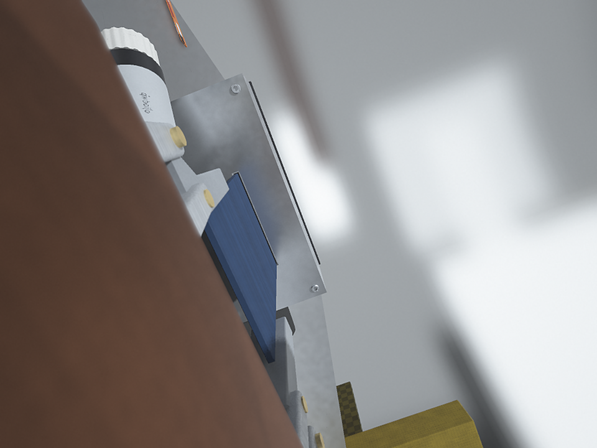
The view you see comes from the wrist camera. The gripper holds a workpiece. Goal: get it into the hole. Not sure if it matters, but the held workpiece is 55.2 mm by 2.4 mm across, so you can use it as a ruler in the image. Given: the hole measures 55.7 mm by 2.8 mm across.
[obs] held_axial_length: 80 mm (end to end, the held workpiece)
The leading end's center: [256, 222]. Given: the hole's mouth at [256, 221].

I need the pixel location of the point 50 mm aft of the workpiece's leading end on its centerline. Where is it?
[247, 257]
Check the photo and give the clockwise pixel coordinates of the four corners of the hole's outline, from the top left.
[233, 174], [238, 172], [277, 264], [272, 266]
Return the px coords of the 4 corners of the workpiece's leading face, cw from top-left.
[233, 174], [237, 173], [276, 265], [272, 266]
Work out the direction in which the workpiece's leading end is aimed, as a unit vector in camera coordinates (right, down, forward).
[-0.05, -0.28, 0.96]
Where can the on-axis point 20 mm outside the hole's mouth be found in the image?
[253, 232]
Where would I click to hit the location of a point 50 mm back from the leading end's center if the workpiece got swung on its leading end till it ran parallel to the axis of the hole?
[247, 257]
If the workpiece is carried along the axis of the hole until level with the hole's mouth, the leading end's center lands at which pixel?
[256, 221]
